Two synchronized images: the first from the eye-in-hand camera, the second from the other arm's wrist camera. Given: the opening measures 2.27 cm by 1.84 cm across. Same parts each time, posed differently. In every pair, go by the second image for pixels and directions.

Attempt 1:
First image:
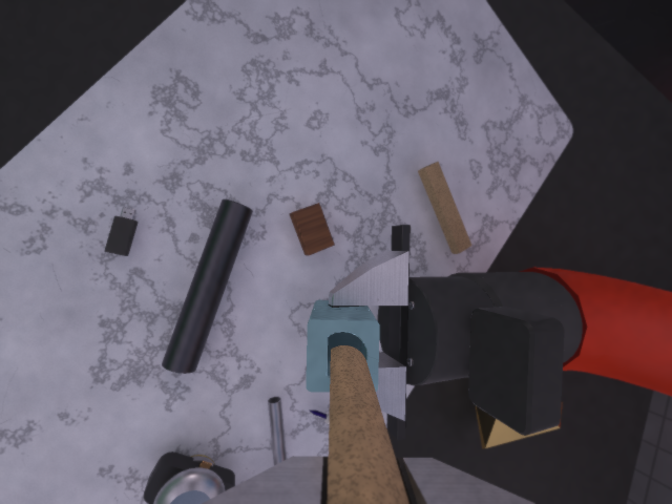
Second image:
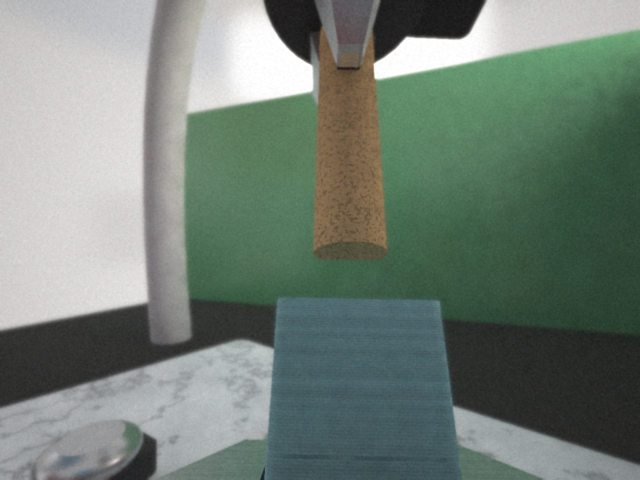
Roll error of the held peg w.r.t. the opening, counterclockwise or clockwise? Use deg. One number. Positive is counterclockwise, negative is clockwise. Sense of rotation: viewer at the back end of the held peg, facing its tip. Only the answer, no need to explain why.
0
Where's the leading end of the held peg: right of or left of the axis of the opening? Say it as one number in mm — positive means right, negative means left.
0.0
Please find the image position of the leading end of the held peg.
[349, 254]
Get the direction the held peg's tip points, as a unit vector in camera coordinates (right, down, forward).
[-0.02, 0.93, -0.36]
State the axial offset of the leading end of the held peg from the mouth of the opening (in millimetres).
14.8 mm

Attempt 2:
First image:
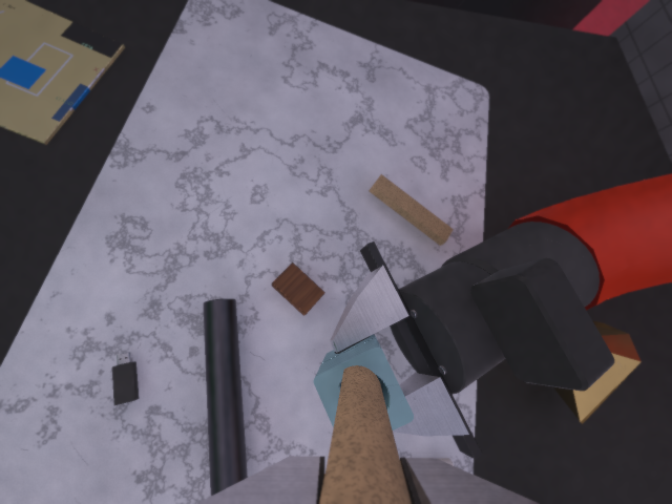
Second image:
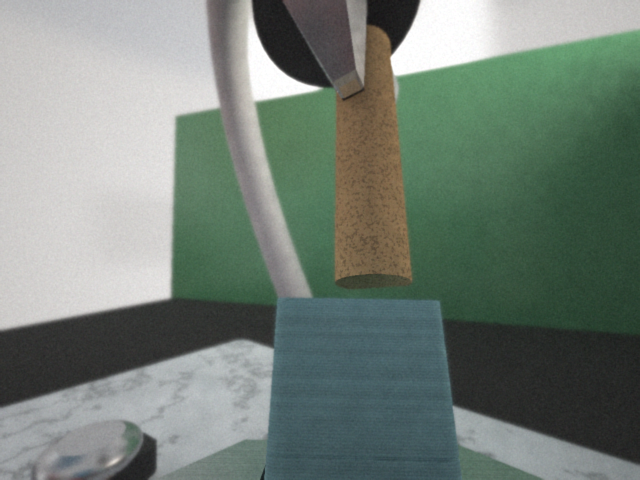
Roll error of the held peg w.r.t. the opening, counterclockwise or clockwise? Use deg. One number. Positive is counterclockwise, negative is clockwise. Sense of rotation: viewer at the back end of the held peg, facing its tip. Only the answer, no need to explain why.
-27
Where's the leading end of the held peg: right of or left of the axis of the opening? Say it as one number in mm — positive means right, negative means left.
5.7
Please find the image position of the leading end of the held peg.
[372, 283]
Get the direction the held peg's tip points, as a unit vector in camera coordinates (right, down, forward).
[-0.03, 0.93, -0.36]
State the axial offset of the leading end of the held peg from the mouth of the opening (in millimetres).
6.8 mm

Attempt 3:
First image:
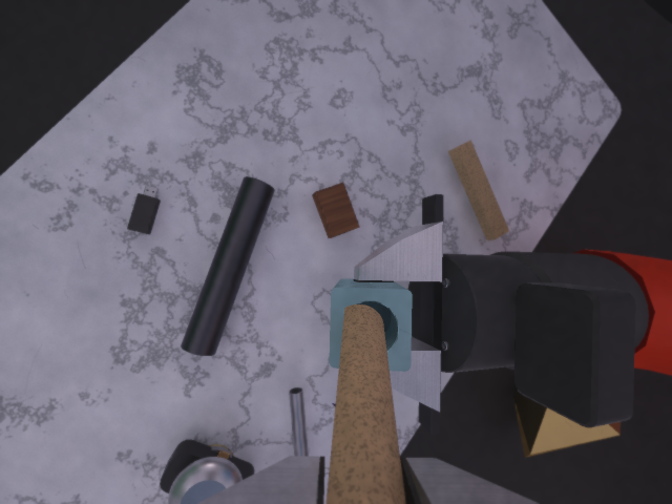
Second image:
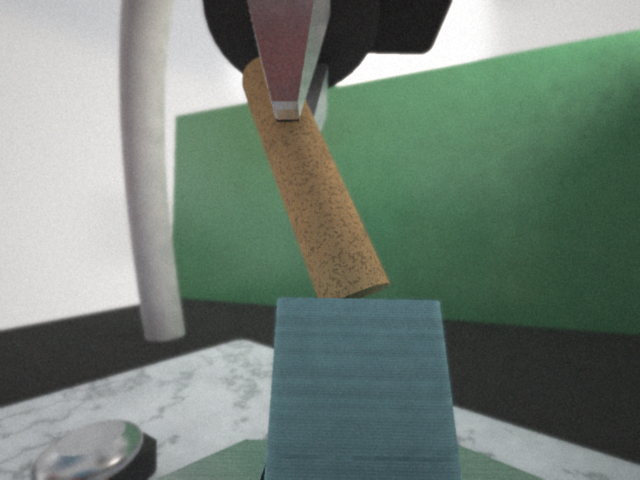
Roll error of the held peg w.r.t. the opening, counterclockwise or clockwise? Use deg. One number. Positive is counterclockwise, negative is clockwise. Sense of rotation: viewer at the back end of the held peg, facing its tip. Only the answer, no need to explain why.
0
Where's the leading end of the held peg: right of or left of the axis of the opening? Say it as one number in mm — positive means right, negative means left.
1.4
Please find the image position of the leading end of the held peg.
[356, 297]
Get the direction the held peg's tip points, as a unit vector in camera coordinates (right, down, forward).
[0.34, 0.88, -0.34]
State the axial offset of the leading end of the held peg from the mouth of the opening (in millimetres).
3.9 mm
